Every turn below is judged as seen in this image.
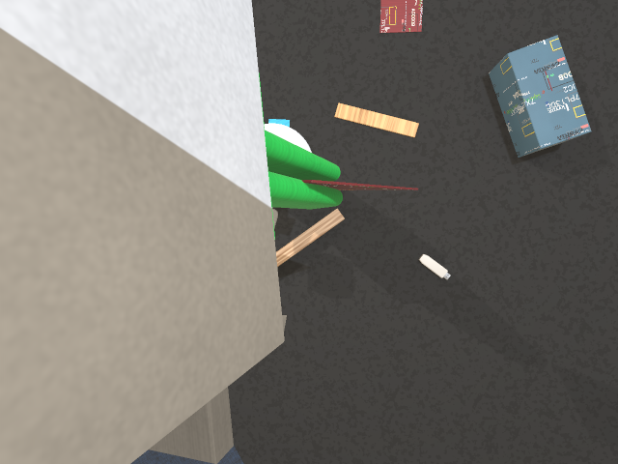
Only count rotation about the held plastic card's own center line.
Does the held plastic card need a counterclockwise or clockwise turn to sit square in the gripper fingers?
Counterclockwise
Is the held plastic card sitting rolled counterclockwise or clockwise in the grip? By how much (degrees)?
Clockwise, 8°
